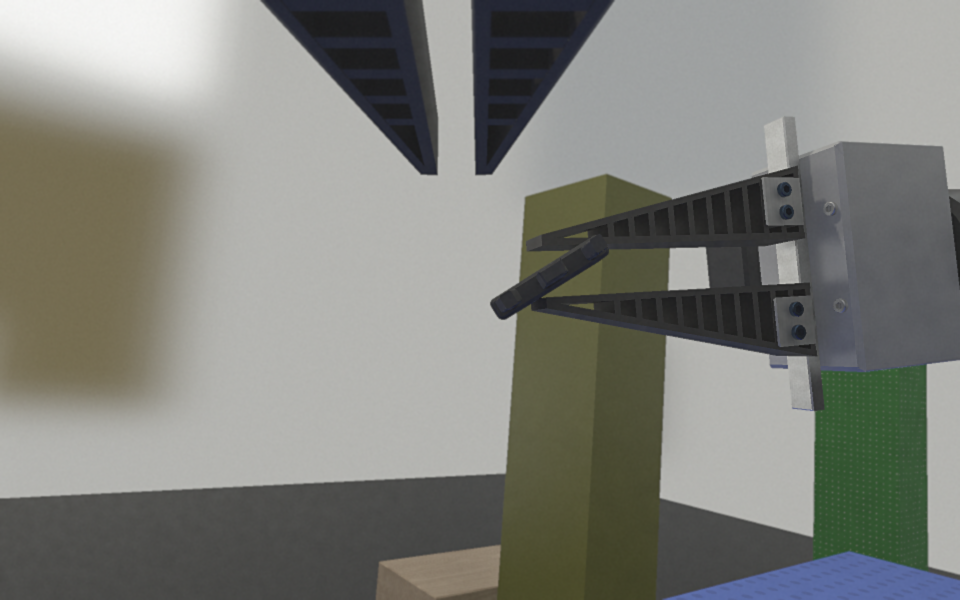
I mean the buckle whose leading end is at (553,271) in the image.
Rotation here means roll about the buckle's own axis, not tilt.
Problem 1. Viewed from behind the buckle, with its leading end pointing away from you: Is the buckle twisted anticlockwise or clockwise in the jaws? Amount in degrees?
27.7° clockwise
